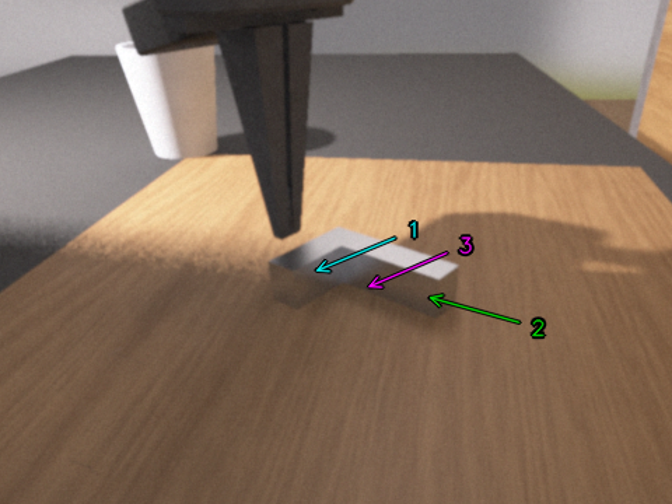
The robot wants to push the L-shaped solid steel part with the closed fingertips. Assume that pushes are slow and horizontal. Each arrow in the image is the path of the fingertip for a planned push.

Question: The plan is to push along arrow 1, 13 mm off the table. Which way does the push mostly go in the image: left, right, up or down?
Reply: left

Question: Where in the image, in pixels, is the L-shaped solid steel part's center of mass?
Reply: (360, 270)

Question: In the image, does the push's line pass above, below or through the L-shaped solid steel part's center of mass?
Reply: Above it

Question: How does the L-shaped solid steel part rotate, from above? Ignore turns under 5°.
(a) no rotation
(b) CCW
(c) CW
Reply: b
